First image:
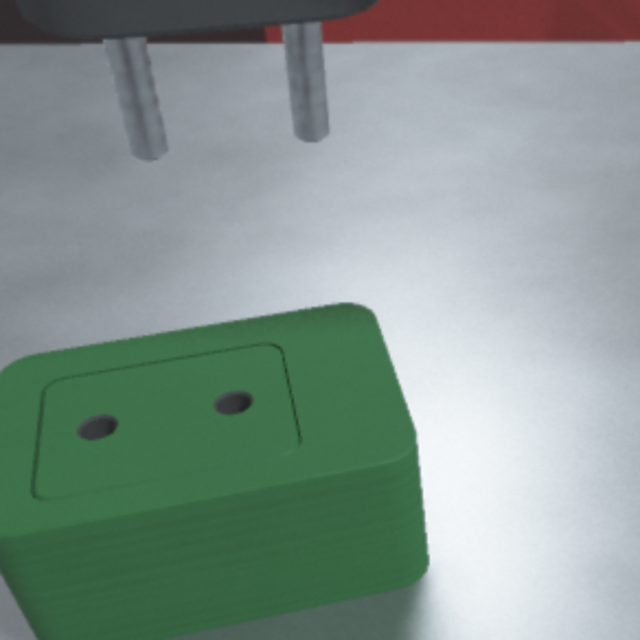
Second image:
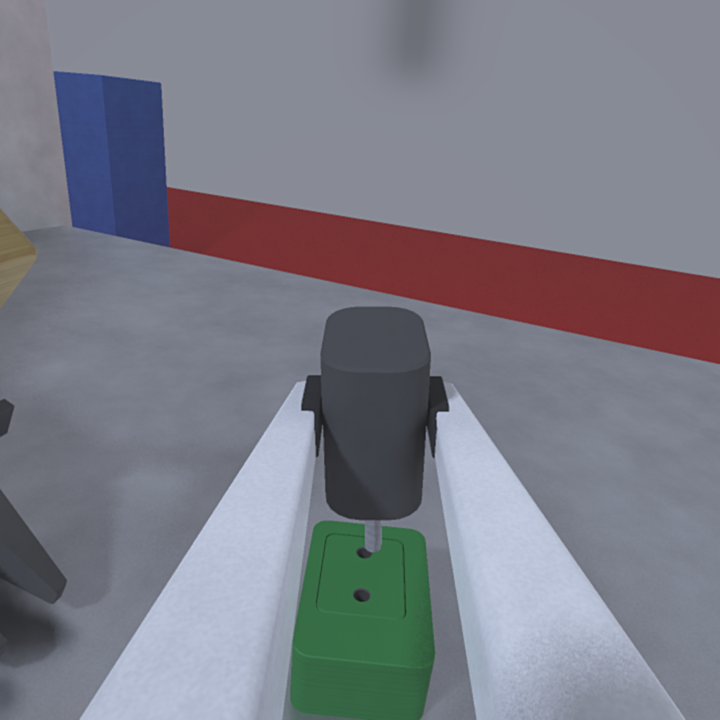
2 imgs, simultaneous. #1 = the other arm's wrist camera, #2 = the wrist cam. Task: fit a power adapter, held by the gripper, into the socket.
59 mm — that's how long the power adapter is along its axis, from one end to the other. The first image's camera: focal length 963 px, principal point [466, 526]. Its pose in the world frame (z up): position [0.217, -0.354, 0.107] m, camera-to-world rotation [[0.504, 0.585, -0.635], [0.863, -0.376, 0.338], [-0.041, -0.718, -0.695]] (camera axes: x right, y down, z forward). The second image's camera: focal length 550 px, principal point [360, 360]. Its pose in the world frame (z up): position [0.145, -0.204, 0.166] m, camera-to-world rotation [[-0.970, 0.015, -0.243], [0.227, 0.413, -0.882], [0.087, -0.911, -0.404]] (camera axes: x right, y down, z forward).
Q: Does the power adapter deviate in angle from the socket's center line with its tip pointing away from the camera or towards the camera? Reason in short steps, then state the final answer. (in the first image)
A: If it were straight, the power adapter would be seen about 69° from end-on
It's seen about 64° from end-on
Its top leans 69 - 64 = 5° towards the camera, so its tip points away from the camera
Final answer: away
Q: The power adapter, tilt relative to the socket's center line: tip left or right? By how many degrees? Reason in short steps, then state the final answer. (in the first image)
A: Tip at [232, 144]
10 mm back along its center line: [218, 58]
If it were straight, that would be at [213, 55]
The difference has a component of 3.8 px right
At about 9.08 px/mm, that's 3.8 / 9.08 = 0.4 mm
Its top leans asin(0.4 / 10) = 2° that way, so its tip points left
Final answer: 2° left
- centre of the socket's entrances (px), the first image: [166, 414]
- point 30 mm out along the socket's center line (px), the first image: [101, 215]
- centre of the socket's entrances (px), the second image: [363, 572]
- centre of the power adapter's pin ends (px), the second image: [372, 522]
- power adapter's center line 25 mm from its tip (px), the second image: [373, 450]
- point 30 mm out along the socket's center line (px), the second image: [371, 501]
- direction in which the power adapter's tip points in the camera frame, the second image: [0.00, 0.90, 0.45]
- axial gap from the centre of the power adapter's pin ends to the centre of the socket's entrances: 36.1 mm
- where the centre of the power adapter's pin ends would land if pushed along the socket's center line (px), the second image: [361, 614]
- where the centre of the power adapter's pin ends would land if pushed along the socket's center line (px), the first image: [285, 392]
